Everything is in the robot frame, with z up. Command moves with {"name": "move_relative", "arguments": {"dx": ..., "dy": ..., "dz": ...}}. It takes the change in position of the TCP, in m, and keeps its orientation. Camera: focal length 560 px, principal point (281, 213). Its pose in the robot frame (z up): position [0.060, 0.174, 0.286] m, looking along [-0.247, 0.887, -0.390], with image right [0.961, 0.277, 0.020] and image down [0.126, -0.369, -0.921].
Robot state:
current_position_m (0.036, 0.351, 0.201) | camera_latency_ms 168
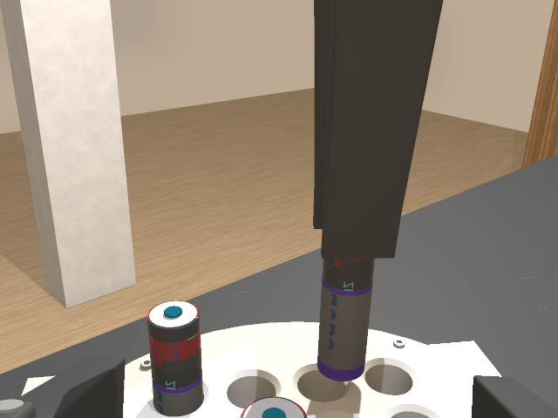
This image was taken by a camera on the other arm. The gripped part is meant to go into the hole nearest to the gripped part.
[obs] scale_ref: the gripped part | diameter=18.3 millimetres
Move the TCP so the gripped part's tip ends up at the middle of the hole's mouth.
{"name": "move_relative", "arguments": {"dx": -0.007, "dy": -0.003, "dz": -0.007}}
